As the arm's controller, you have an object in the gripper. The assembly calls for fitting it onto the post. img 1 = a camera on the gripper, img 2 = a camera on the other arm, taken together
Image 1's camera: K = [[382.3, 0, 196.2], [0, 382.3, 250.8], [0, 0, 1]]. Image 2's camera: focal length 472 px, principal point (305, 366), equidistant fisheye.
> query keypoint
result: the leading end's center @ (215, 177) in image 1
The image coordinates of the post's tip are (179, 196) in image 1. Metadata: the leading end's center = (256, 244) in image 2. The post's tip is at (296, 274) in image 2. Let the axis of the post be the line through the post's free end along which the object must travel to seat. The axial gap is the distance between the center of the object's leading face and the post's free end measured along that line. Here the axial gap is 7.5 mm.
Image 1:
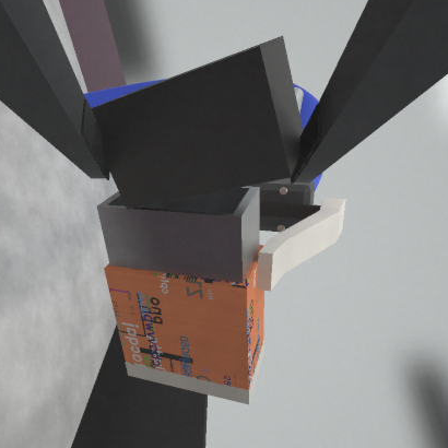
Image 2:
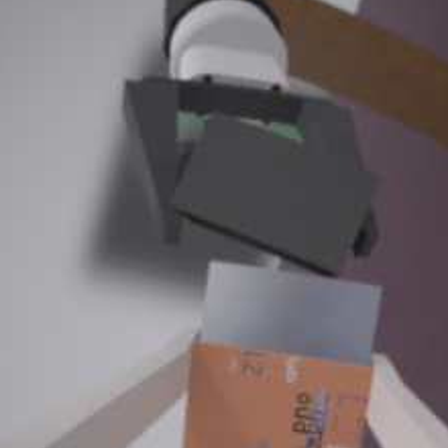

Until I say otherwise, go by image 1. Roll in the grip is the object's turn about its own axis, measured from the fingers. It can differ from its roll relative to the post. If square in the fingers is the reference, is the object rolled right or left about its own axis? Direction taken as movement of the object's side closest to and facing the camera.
left
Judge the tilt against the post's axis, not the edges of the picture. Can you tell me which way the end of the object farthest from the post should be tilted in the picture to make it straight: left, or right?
Right
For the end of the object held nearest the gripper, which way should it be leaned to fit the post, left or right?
right
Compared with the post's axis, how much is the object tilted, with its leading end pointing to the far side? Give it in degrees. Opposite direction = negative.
-3
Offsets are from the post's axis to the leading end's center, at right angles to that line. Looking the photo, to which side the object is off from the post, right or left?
Right
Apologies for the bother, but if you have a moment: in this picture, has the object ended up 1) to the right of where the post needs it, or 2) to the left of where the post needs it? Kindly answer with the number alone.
1
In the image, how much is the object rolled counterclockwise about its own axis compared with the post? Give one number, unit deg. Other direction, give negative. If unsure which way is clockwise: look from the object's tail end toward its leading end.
-1
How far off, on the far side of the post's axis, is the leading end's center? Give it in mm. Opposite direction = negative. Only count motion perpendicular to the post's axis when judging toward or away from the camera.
-5.3
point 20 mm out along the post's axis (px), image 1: (172, 138)
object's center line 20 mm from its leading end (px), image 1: (195, 116)
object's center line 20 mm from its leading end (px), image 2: (281, 189)
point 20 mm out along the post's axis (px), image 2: (305, 212)
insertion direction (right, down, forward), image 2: [-0.15, 0.97, 0.16]
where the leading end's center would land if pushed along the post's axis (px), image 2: (253, 268)
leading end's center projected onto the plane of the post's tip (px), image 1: (216, 198)
